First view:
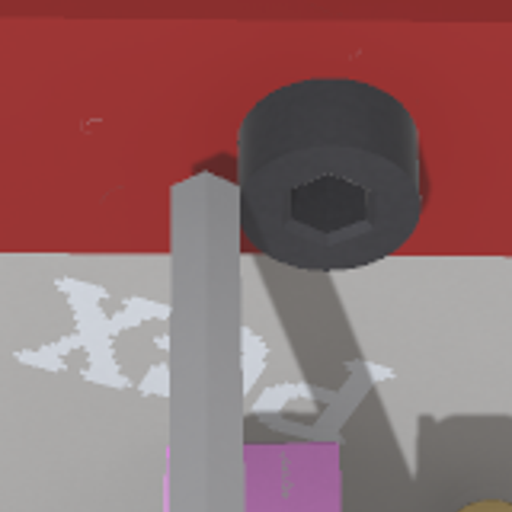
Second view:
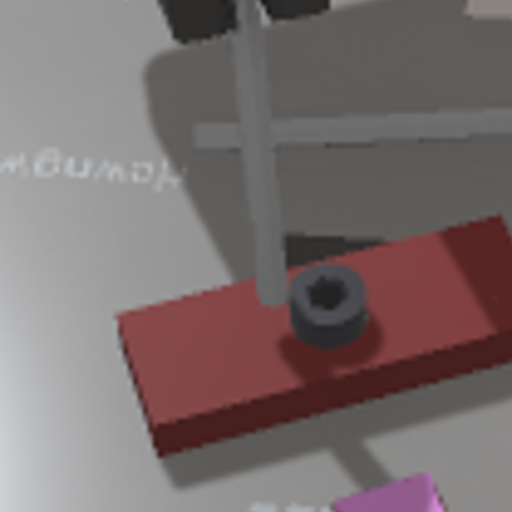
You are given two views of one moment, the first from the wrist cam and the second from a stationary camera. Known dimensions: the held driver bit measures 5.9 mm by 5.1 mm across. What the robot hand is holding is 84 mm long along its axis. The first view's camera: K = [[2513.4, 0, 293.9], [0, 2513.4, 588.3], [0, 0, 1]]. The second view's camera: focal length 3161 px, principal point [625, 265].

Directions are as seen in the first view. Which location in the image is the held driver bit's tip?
[205, 198]
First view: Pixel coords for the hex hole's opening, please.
[329, 210]
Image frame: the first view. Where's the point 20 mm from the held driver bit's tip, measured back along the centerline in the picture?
[205, 379]
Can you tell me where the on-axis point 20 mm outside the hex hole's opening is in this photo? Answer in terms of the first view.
[333, 416]
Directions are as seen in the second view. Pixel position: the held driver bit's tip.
[273, 297]
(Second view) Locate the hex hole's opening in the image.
[327, 293]
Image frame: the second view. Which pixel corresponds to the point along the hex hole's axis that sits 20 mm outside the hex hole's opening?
[322, 223]
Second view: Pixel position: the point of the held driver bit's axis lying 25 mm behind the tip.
[262, 194]
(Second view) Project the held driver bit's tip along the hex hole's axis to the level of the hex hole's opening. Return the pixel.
[273, 299]
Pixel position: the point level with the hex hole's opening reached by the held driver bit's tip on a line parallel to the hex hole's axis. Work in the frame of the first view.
[205, 193]
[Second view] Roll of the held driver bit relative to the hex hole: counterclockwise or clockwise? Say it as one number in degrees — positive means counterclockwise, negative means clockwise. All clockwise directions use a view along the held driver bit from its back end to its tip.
-1
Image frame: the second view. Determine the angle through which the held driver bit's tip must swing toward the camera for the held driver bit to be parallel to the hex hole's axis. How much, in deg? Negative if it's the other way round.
-8
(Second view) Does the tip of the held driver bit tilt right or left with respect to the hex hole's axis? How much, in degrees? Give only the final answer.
Right, 1 degree
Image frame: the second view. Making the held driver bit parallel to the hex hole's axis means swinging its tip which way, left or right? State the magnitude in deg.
Left, 1 degree
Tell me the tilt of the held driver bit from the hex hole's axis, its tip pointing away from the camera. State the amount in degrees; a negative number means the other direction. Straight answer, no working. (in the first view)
8
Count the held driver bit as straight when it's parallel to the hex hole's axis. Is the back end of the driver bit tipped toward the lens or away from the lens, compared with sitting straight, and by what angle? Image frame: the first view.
Toward the lens, 8°
